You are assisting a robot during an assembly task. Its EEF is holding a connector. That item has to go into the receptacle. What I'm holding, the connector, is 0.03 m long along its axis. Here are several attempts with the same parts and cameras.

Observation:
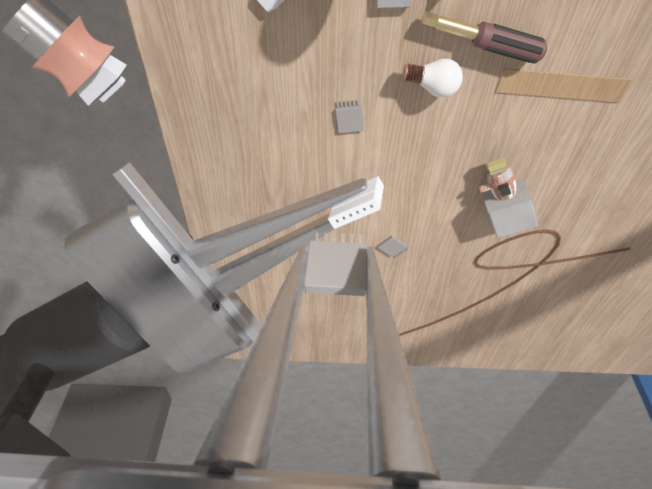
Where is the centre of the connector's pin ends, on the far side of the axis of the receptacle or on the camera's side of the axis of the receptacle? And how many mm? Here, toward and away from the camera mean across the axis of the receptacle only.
camera's side, 0.4 mm
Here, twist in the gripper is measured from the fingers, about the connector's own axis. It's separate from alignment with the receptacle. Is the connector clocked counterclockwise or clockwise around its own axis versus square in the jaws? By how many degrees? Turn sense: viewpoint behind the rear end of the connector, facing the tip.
clockwise, 1°
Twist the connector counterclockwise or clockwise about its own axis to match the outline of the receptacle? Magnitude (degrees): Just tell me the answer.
counterclockwise, 33°
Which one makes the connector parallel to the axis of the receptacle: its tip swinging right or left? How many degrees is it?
right, 8°
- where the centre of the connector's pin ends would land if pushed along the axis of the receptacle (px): (345, 211)
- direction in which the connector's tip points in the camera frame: [0.06, -0.69, 0.72]

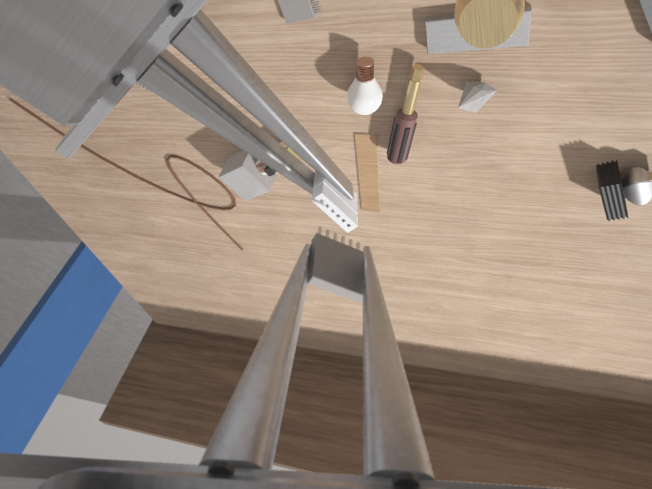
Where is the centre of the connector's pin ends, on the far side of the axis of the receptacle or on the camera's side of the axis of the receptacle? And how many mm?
far side, 1.0 mm
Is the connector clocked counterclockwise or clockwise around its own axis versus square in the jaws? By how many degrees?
clockwise, 27°
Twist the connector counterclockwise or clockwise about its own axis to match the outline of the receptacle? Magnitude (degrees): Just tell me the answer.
clockwise, 21°
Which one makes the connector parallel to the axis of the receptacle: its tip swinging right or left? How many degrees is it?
0°
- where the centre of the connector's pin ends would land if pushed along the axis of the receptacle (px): (339, 215)
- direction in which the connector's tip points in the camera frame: [0.04, -0.67, 0.74]

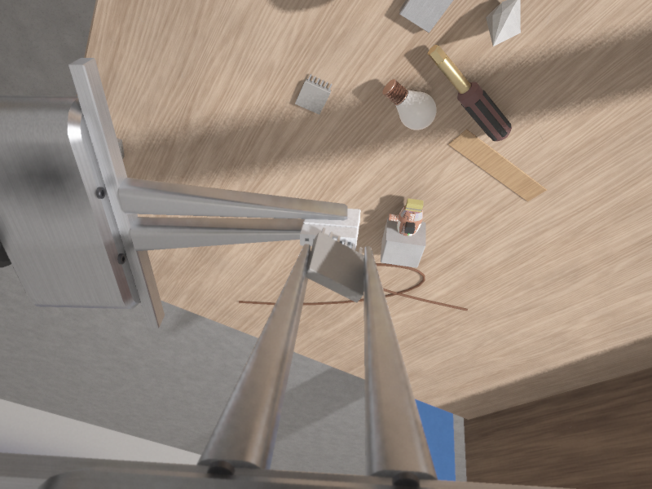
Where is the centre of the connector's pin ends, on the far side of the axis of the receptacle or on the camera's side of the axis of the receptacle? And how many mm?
camera's side, 3.3 mm
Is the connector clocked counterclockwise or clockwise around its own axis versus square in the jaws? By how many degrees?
clockwise, 29°
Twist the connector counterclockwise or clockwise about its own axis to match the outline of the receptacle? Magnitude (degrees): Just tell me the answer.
counterclockwise, 28°
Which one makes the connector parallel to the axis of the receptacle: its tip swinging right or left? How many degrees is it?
0°
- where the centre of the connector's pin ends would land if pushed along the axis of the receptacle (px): (342, 238)
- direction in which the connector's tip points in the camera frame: [0.13, -0.57, 0.81]

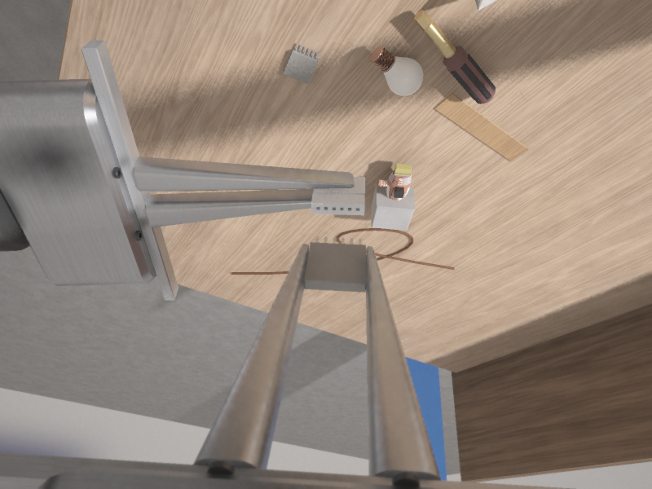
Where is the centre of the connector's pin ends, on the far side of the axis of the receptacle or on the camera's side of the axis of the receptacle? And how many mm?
far side, 1.0 mm
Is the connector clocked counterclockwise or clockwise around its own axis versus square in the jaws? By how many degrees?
clockwise, 1°
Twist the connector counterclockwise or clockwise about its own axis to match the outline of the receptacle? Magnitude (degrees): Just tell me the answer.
counterclockwise, 1°
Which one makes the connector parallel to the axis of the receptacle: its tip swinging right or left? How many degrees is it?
0°
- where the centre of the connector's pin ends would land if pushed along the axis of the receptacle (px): (340, 211)
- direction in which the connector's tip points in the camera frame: [0.06, -0.58, 0.81]

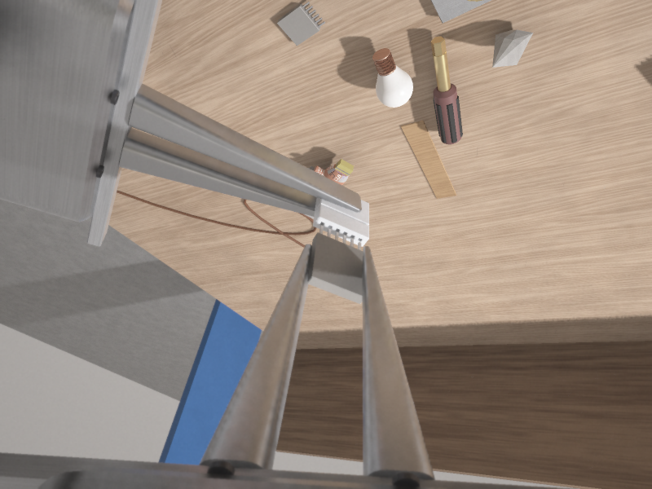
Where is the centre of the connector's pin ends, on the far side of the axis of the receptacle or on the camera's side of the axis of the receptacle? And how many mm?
camera's side, 0.1 mm
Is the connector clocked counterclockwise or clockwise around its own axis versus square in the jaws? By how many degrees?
clockwise, 28°
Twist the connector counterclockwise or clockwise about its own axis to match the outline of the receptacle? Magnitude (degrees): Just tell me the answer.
0°
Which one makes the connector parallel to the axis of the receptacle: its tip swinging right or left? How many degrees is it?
0°
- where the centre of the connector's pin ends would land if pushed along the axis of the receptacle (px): (341, 231)
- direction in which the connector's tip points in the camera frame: [0.07, -0.68, 0.73]

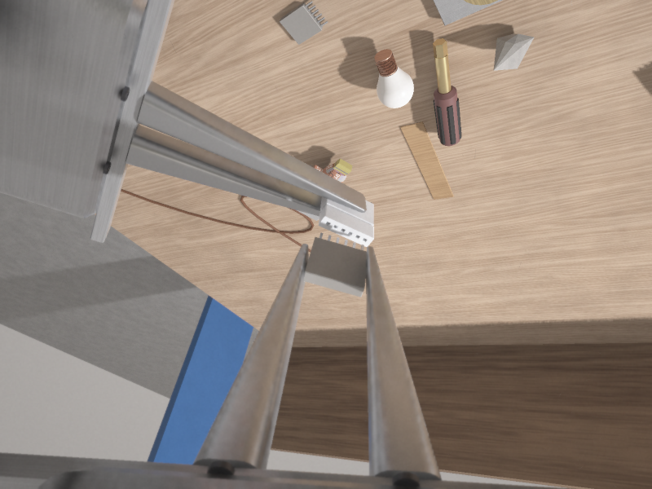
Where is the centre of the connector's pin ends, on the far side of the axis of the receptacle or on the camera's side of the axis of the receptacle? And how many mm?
far side, 1.4 mm
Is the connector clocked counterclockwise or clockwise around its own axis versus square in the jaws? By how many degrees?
clockwise, 14°
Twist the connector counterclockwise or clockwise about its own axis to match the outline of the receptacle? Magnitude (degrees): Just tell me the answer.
clockwise, 15°
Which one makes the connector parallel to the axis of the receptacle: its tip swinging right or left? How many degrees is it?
left, 4°
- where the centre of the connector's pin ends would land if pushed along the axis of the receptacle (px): (342, 234)
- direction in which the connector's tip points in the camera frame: [0.13, -0.54, 0.83]

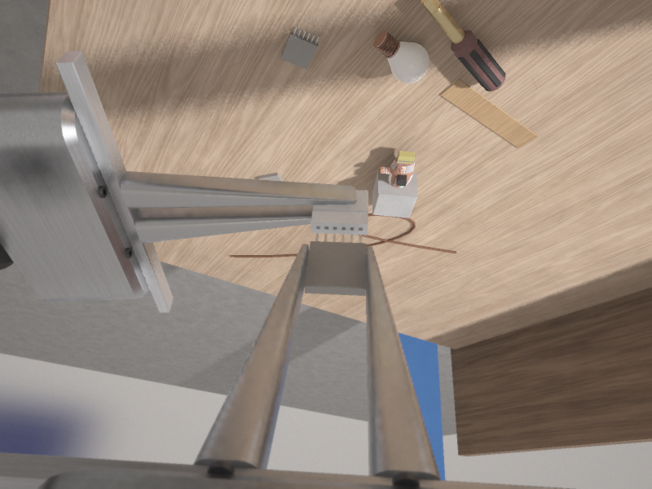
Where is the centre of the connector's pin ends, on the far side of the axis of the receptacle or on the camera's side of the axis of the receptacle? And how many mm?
0.0 mm
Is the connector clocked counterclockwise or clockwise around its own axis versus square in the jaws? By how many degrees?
0°
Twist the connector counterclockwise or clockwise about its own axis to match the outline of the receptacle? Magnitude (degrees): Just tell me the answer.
0°
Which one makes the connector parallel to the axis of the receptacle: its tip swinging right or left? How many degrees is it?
0°
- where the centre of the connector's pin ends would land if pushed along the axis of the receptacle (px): (339, 228)
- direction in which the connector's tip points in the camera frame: [0.06, -0.69, 0.72]
